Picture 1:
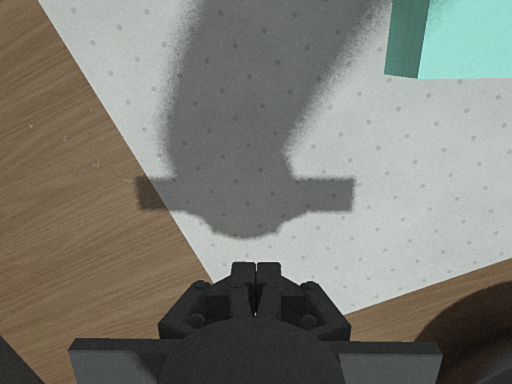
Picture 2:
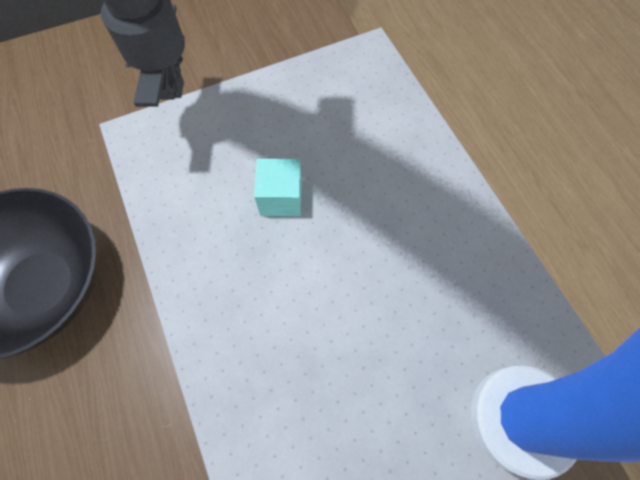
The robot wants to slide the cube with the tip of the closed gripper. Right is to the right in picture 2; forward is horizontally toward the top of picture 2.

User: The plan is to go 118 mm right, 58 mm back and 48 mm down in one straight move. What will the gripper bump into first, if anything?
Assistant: The cube
